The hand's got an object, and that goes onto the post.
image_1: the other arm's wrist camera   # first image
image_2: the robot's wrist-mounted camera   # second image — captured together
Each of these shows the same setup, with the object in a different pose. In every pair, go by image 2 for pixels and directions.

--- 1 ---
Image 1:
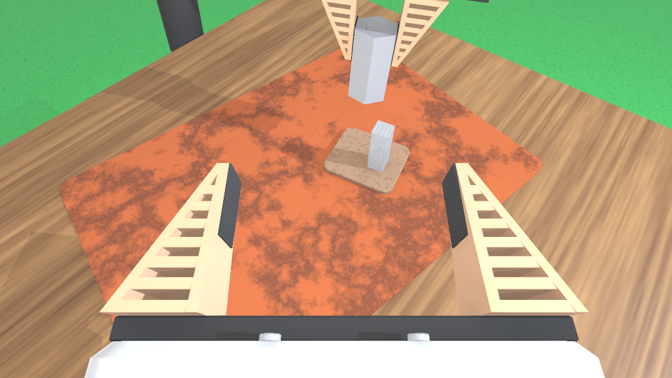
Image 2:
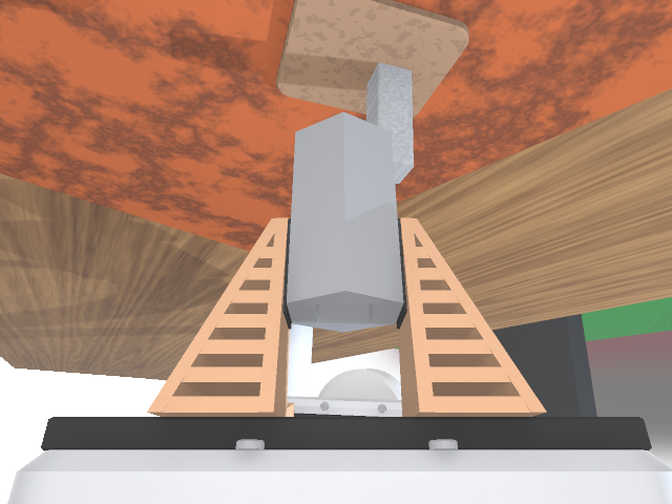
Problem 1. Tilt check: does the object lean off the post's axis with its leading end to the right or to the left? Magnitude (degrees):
left, 3 deg
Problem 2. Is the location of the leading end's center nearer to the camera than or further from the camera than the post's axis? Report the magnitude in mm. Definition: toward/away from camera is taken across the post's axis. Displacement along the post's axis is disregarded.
nearer, 25.5 mm
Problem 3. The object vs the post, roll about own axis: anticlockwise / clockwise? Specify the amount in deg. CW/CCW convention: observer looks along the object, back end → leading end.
anticlockwise, 16 deg
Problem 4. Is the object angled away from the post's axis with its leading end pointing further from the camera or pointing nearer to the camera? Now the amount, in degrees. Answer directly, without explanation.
further, 6 deg

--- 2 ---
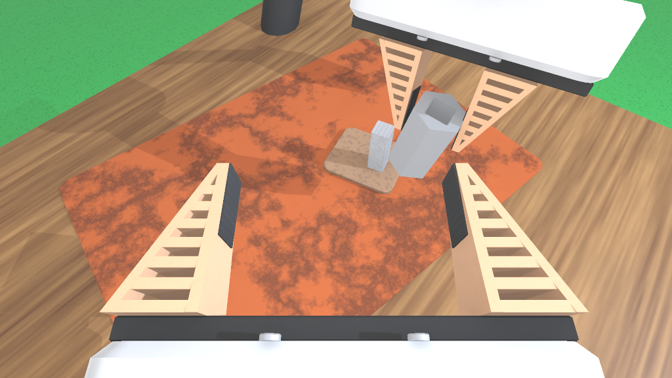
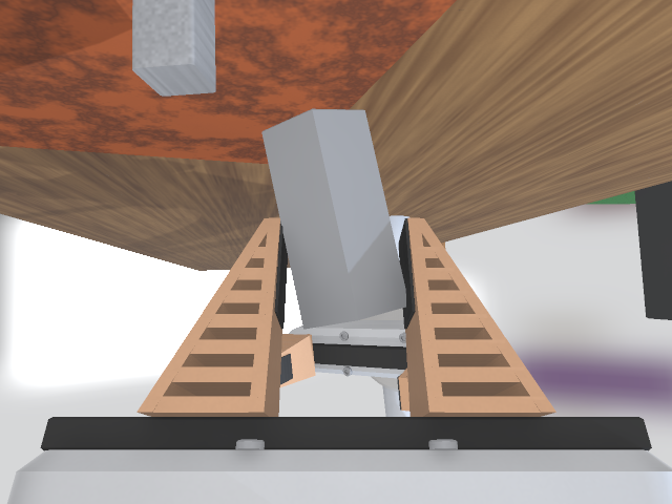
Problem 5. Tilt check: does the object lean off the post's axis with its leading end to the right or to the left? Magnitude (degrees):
left, 10 deg
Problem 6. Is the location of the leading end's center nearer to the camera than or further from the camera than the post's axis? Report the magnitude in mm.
further, 14.0 mm
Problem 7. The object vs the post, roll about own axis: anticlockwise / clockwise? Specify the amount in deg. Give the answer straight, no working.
clockwise, 5 deg
